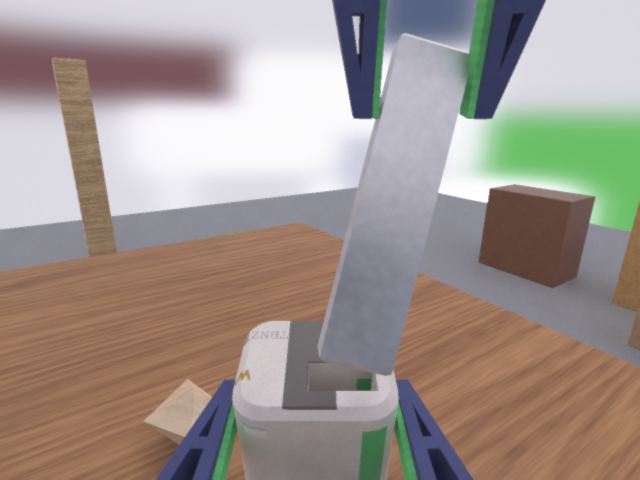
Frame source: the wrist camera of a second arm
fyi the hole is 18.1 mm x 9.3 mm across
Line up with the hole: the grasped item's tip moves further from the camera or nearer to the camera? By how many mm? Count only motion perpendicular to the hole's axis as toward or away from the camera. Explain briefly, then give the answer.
Leading end at (352, 363), hole at (341, 375)
Gap along the axis ≈ 9.7 mm
Pushed straight in, it lands at (350, 390)
Its miss has a component of 14.3 px nearer to the camera
Scale that way ≈ 3.12 px/mm
Offset = 14.3 / 3.12 = 4.6 mm
So: Further, 4.6 mm
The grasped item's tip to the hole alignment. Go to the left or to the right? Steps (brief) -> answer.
Leading end at (352, 363), hole at (341, 375)
Gap along the axis ≈ 9.7 mm
Pushed straight in, it lands at (350, 390)
Its miss has a component of 9.4 px to the right
Scale that way ≈ 3.84 px/mm
Offset = 9.4 / 3.84 = 2.4 mm
So: Left
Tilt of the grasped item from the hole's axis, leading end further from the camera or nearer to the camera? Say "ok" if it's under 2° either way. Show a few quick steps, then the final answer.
If it were straight, the grasped item would be seen about 43° from end-on
It's seen about 73° from end-on
Its tail end leans 73 - 43 = 30° further from the camera, so its leading end points nearer to the camera
So: Nearer
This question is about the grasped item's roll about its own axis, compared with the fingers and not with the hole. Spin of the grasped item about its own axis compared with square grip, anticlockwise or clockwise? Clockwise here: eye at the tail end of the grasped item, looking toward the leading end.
Anticlockwise
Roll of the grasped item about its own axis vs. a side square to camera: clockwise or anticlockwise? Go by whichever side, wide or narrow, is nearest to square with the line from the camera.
Anticlockwise
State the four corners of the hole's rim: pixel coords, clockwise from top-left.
(308, 362), (373, 362), (378, 390), (307, 390)
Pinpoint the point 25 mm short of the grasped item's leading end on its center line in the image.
(377, 264)
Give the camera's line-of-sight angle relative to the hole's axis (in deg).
41°
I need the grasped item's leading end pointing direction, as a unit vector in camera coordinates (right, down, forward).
[-0.25, 0.97, 0.01]
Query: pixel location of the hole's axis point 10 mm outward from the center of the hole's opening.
(343, 348)
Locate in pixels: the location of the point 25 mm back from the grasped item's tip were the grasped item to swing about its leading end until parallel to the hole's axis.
(357, 279)
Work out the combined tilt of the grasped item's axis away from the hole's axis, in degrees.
32°
